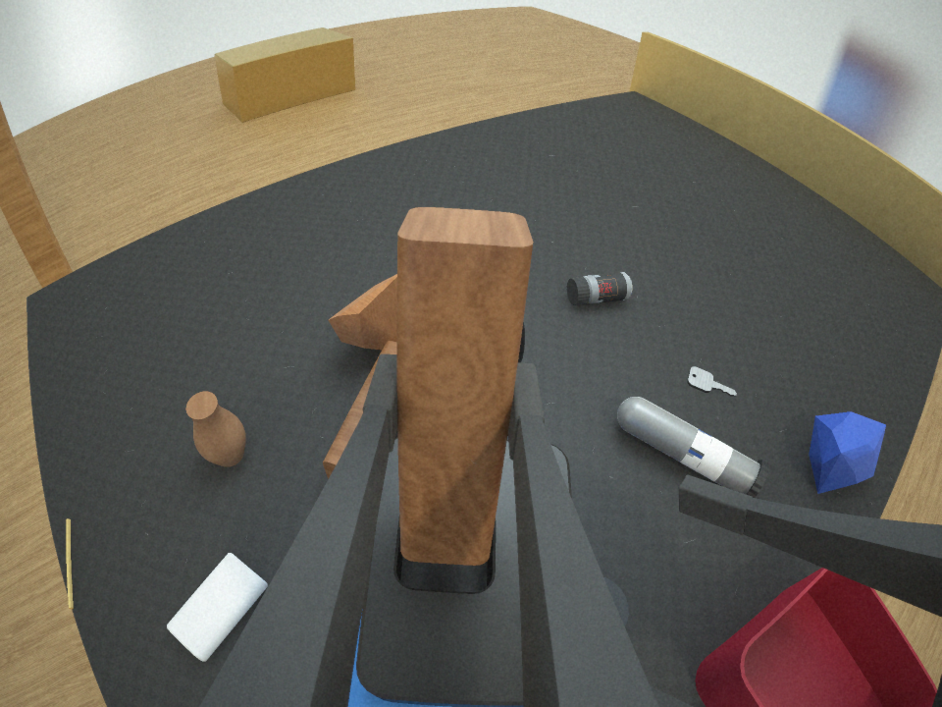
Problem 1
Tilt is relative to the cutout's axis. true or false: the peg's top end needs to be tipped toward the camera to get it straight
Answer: true
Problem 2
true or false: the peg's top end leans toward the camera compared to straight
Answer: false
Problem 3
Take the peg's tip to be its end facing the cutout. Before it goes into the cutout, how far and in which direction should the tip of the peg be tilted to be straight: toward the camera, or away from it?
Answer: 19° away from the camera
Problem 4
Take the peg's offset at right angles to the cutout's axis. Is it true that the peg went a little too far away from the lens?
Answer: Yes
